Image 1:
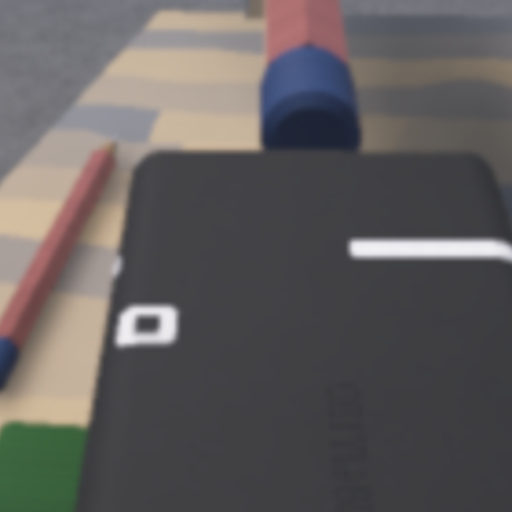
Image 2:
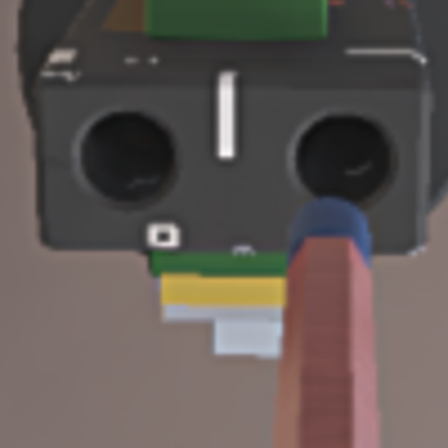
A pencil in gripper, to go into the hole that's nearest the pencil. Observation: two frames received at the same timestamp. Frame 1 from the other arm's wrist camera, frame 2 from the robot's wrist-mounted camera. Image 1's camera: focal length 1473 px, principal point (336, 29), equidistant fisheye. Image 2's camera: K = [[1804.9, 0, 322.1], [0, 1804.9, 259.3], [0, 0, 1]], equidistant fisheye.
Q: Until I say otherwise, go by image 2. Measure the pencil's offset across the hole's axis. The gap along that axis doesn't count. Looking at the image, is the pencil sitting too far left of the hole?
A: Yes
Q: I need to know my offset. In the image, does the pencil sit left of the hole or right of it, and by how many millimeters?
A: Left of it, 1 mm
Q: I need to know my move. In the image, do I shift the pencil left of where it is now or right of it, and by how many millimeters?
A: Right of it, 1 mm
